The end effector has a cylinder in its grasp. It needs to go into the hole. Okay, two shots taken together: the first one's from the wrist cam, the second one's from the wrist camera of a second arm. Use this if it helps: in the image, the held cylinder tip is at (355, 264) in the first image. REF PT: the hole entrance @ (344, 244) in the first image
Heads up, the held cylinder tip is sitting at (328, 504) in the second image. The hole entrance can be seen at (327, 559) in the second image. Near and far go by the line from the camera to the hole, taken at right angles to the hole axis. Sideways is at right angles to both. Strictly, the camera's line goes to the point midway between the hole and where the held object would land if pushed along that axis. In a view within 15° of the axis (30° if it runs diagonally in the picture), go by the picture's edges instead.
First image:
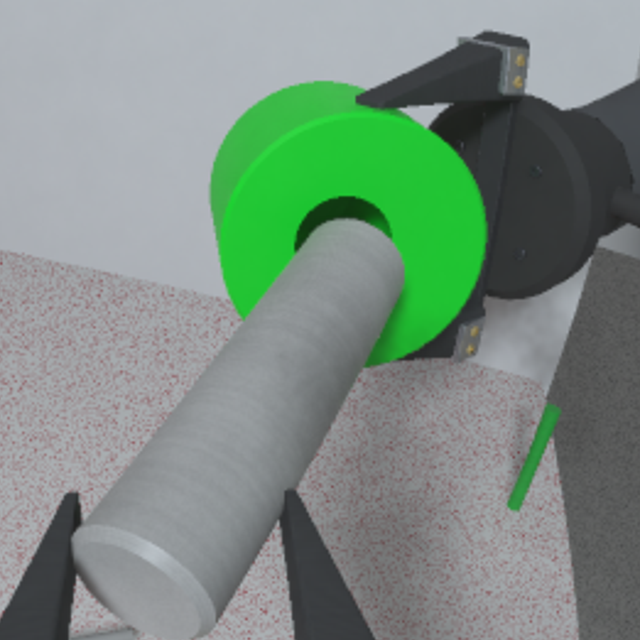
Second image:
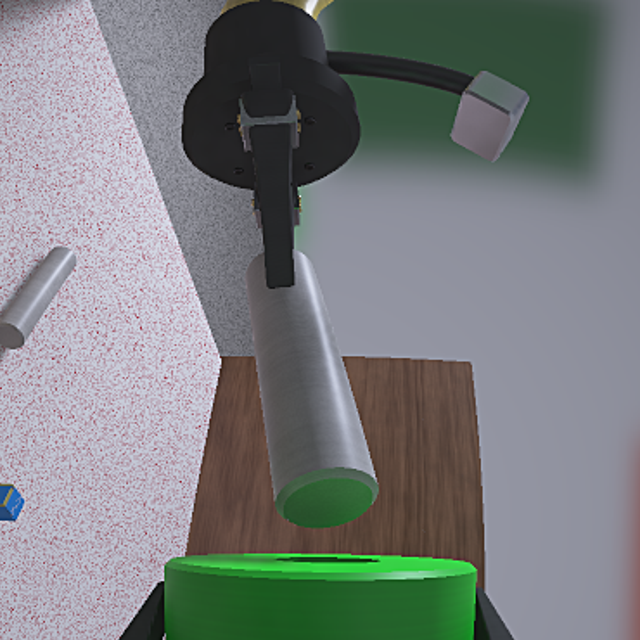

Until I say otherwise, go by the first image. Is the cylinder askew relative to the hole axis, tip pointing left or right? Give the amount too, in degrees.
right, 30 degrees

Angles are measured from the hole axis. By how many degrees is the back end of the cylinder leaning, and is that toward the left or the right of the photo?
30°, toward the left.
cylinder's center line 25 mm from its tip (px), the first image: (326, 310)
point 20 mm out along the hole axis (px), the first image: (359, 270)
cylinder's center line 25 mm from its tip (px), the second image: (314, 437)
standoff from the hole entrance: 15.5 mm
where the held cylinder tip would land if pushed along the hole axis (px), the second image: (327, 559)
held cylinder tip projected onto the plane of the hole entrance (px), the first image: (344, 244)
